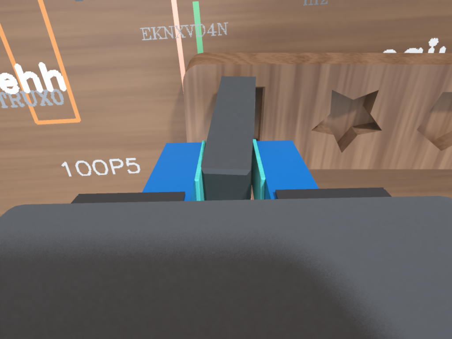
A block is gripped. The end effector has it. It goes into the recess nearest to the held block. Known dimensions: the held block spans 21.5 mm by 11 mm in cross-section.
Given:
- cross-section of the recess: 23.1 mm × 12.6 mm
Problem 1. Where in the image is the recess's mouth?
(243, 119)

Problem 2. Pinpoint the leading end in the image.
(239, 104)

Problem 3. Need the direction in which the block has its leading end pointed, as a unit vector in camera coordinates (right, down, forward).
[0.09, -0.66, 0.75]

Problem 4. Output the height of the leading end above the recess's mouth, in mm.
3.7 mm

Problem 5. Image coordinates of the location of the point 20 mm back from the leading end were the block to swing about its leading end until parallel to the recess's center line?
(241, 129)

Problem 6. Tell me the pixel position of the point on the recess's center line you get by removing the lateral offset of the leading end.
(244, 123)

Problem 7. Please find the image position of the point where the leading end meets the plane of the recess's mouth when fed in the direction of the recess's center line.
(238, 100)

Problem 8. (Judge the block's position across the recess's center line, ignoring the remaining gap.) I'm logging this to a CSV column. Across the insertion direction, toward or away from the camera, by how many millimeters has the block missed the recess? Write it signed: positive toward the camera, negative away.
7.3

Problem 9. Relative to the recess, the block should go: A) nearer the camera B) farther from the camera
B

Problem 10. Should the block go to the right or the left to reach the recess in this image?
The right

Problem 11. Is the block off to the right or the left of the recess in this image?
The left

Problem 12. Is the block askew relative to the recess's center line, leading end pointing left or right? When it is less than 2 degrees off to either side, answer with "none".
right

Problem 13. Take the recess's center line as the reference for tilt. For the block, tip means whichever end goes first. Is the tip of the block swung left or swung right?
It's swung right.

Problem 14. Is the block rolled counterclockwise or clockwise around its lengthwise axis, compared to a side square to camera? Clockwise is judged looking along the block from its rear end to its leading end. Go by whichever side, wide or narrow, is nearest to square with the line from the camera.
counterclockwise

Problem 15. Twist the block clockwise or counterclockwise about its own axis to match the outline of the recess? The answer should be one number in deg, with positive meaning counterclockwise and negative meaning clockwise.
-1.5

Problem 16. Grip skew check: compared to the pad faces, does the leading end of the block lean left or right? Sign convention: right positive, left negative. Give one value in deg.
5.7

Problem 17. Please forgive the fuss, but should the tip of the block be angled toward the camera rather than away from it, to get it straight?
No

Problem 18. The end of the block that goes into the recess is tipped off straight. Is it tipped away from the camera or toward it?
toward
